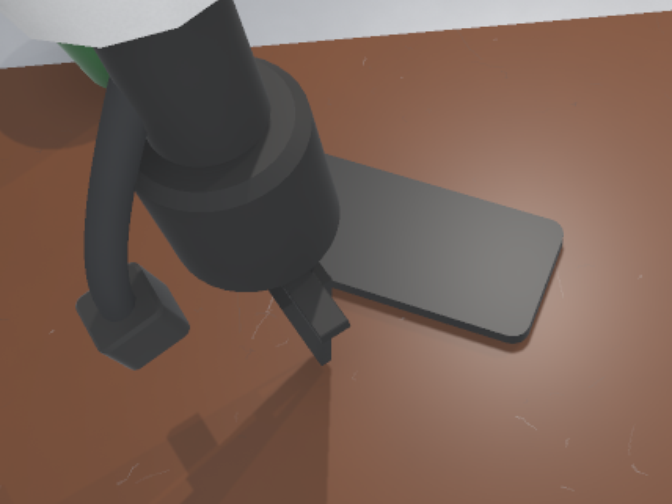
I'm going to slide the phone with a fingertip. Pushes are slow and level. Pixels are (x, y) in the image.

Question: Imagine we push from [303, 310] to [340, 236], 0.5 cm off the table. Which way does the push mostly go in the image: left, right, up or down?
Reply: up

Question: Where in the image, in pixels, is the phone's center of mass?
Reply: [412, 244]

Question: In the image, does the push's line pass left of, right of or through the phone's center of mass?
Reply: Left of it

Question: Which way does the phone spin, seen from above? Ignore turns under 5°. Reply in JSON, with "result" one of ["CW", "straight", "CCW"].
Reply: {"result": "CW"}
